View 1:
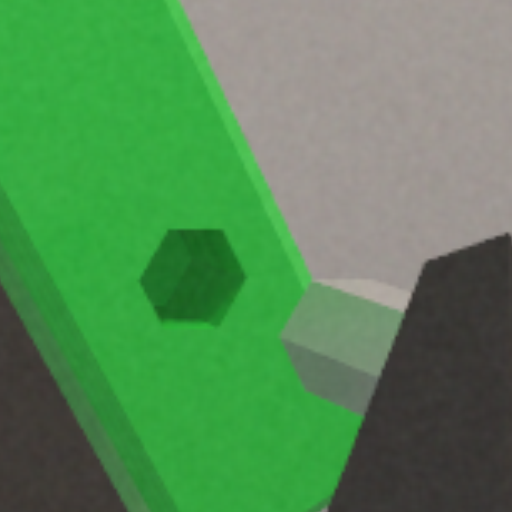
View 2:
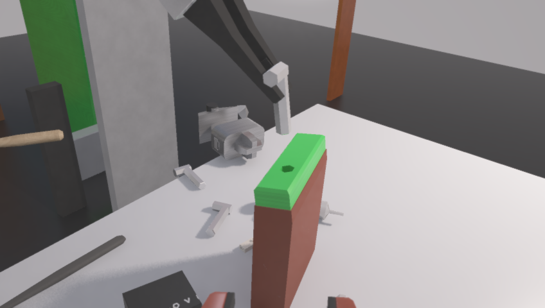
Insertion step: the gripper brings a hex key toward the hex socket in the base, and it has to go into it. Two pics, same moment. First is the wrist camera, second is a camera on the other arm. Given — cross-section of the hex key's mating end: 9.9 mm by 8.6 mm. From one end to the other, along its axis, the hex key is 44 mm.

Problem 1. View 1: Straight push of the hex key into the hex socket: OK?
Yes. It's lined up and straight, so slide it straight in.
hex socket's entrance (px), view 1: (193, 279)
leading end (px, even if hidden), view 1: (334, 333)
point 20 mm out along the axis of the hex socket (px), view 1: (296, 319)
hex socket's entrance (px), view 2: (287, 168)
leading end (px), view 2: (283, 132)
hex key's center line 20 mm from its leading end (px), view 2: (281, 102)
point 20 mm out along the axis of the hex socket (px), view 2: (284, 141)
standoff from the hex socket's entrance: 26.3 mm
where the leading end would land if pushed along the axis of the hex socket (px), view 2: (287, 168)
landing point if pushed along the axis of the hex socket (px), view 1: (193, 279)
